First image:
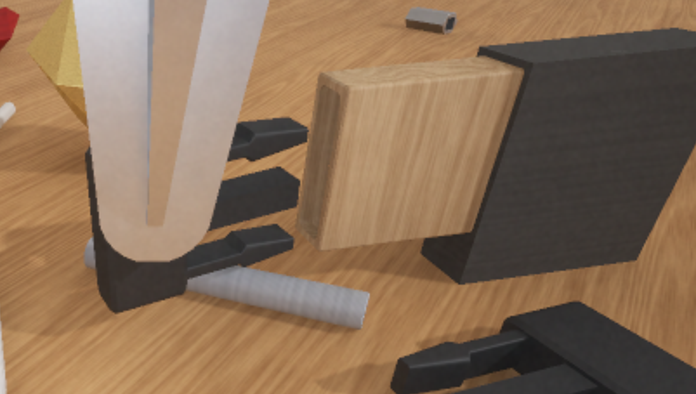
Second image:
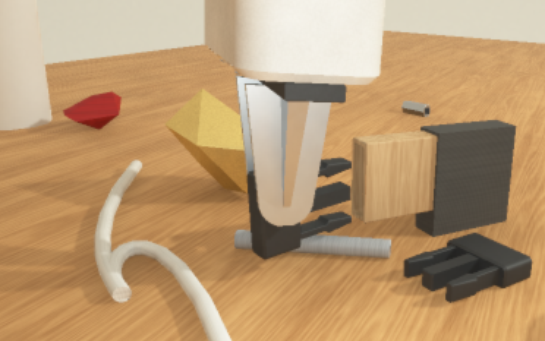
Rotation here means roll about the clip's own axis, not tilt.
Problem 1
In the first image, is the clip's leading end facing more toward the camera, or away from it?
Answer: away
